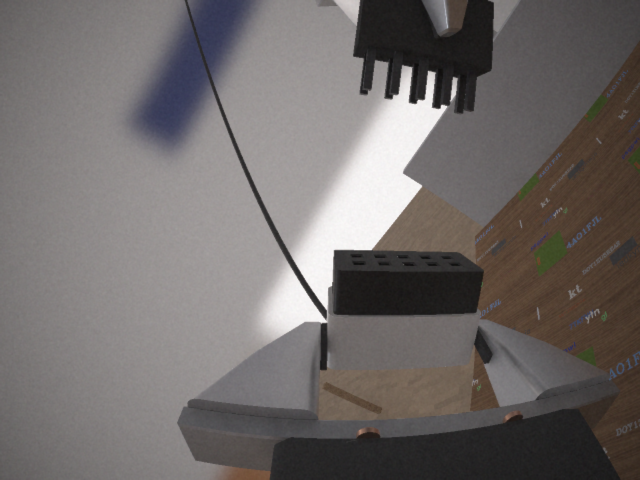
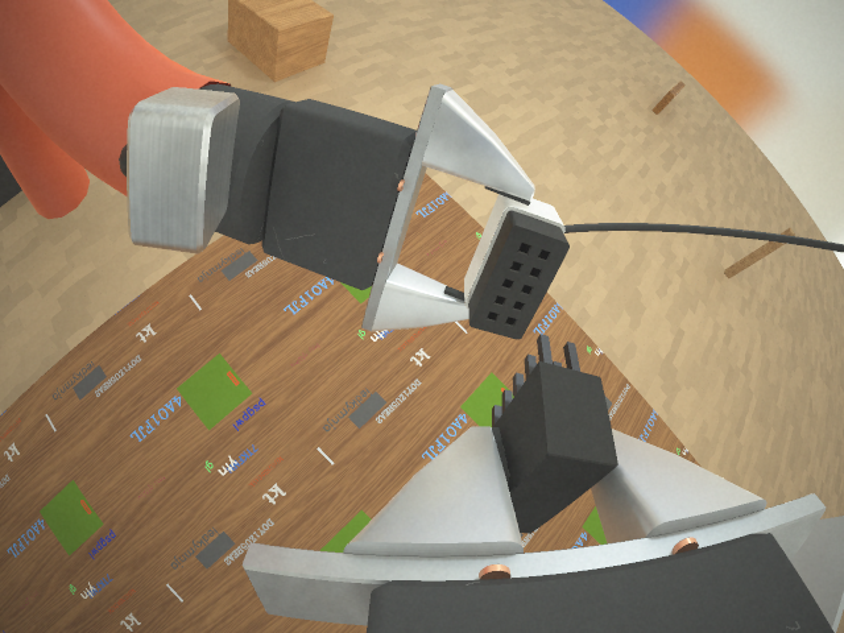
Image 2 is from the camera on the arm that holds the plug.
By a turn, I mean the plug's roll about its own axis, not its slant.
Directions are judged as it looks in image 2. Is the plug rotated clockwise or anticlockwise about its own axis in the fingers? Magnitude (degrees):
clockwise, 16°
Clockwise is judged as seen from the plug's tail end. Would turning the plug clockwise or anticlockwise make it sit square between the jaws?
anticlockwise
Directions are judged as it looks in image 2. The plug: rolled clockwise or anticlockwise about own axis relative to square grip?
clockwise
